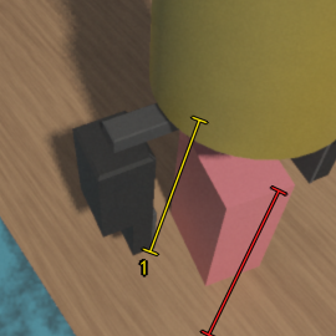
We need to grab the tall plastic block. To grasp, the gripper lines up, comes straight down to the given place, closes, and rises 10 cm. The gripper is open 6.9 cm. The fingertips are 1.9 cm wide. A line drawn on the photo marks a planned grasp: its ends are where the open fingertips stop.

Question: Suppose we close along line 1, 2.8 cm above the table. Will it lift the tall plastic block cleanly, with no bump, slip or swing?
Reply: No
